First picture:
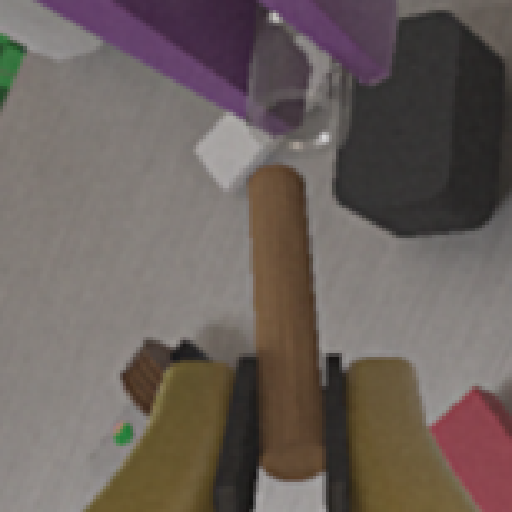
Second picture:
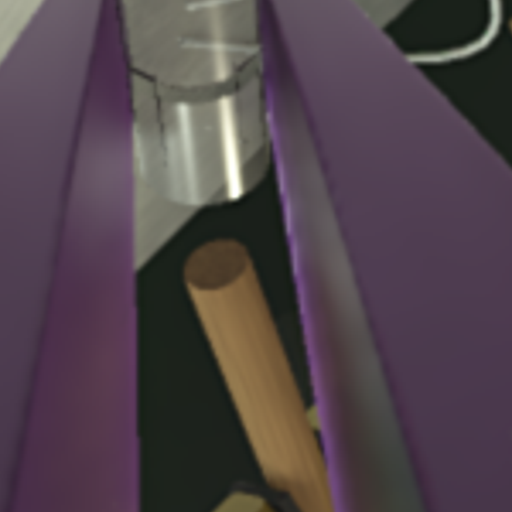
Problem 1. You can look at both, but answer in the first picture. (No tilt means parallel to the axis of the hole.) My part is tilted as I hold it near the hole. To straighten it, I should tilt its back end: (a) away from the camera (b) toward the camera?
a
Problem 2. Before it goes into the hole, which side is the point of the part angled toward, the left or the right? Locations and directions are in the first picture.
It's angled toward the left.
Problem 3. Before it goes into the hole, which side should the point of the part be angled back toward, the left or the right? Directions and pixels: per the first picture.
It should be angled back toward the right.
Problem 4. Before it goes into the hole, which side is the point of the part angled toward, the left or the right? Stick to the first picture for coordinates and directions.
It's angled toward the left.
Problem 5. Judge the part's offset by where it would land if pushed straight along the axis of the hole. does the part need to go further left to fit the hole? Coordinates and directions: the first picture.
no
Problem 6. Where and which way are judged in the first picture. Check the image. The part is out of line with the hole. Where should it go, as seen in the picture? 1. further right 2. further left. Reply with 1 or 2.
1
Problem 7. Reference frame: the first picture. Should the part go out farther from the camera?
Yes
